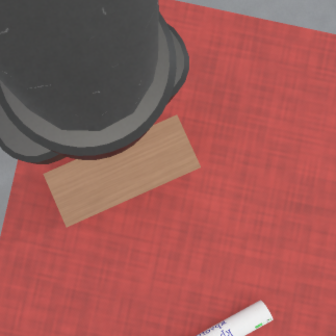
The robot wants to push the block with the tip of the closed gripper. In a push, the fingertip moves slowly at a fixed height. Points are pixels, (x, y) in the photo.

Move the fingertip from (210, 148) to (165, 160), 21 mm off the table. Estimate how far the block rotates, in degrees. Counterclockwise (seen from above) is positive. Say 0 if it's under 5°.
0
